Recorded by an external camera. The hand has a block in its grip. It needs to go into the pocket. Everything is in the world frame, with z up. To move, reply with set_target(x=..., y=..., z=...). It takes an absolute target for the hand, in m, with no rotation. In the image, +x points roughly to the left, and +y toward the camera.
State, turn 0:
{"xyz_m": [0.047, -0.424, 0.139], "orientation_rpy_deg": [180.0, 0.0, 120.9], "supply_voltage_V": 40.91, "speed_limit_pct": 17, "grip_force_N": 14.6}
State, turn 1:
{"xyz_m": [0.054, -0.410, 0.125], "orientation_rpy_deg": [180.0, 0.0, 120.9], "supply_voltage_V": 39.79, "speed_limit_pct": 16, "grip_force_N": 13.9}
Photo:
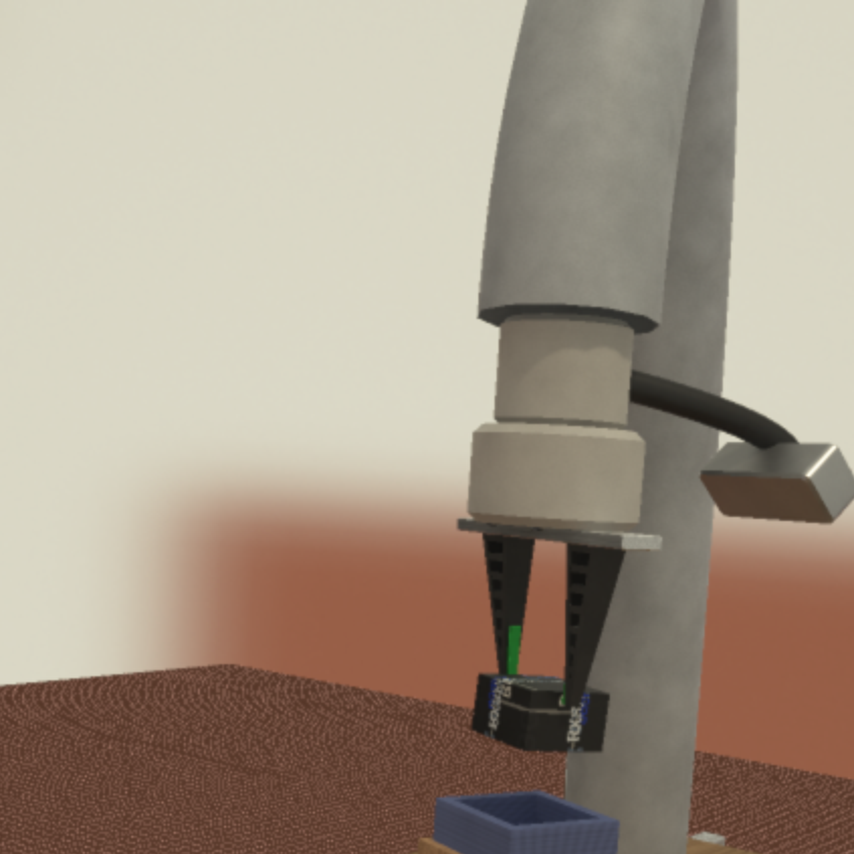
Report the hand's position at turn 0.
[0.047, -0.424, 0.139]
